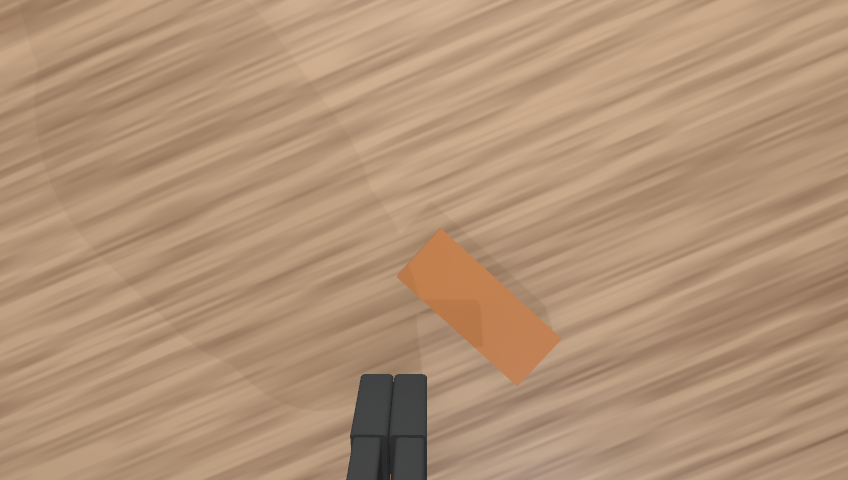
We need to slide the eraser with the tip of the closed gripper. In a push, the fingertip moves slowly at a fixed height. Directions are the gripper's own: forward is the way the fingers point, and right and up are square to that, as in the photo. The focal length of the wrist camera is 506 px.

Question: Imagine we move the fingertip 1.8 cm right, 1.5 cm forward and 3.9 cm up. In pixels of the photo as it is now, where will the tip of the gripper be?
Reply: (451, 266)

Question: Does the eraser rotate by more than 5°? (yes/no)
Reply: yes
